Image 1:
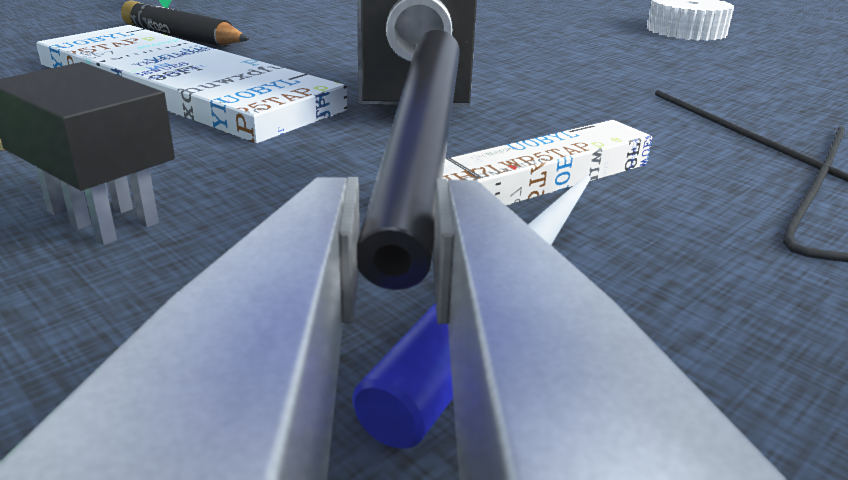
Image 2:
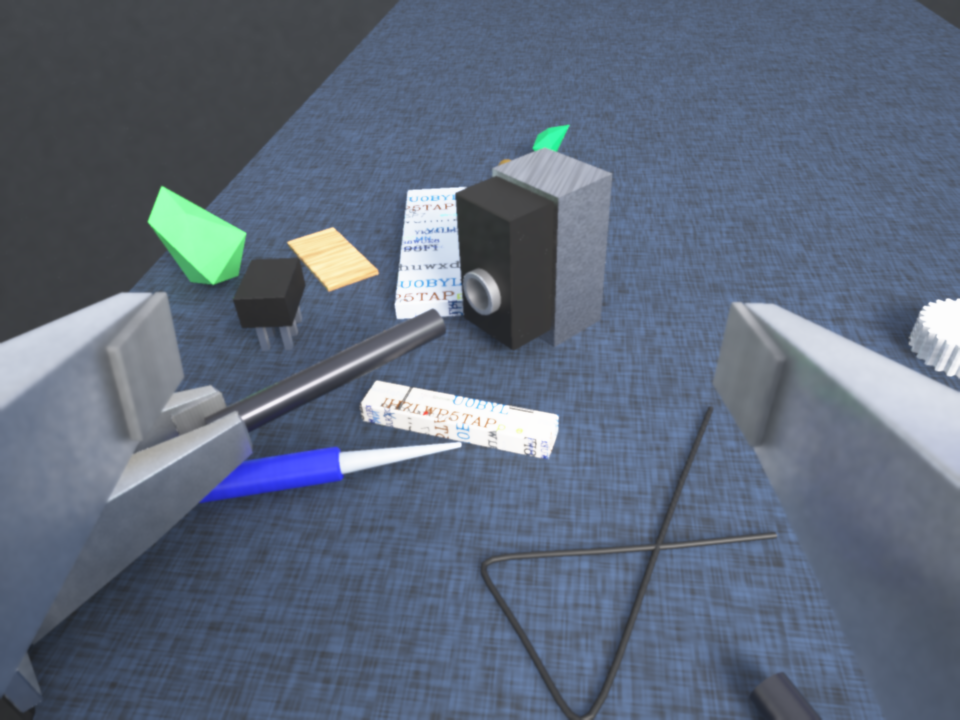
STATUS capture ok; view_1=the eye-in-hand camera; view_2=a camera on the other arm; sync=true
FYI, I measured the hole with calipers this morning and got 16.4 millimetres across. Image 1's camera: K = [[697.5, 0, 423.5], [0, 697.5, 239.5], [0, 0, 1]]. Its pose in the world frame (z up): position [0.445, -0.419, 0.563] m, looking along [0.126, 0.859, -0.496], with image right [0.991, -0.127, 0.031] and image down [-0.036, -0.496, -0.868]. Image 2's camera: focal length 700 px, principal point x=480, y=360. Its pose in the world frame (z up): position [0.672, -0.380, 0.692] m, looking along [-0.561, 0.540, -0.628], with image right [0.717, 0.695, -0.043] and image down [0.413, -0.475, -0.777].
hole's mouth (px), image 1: x=419, y=30
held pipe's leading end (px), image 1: x=437, y=52
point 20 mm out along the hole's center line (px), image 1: x=420, y=46
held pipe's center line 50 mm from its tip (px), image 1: x=421, y=123
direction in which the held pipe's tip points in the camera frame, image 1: [0.09, -0.56, 0.83]
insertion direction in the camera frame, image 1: [-0.03, -0.50, 0.87]
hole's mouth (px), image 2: x=477, y=294
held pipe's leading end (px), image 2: x=438, y=321
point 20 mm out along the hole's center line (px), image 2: x=443, y=311
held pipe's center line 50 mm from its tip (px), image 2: x=337, y=370
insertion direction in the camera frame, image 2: [0.76, -0.43, 0.48]
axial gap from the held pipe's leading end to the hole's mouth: 0.0268 m
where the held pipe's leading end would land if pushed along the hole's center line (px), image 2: x=483, y=298
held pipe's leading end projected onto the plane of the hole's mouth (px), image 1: x=433, y=30
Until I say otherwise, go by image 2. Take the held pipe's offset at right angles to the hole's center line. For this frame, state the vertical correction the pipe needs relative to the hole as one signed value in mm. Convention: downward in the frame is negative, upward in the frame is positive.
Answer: +3.0 mm
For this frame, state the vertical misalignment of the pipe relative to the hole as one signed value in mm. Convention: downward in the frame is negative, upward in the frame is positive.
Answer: -3.0 mm
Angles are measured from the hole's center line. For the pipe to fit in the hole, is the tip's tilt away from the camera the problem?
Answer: No
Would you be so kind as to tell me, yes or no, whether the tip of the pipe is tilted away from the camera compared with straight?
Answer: No
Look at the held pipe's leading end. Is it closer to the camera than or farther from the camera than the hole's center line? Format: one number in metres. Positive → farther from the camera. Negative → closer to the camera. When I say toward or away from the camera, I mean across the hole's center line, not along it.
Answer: -0.0036
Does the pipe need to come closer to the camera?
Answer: No.
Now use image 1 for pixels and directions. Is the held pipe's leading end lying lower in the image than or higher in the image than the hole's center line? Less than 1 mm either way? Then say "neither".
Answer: neither
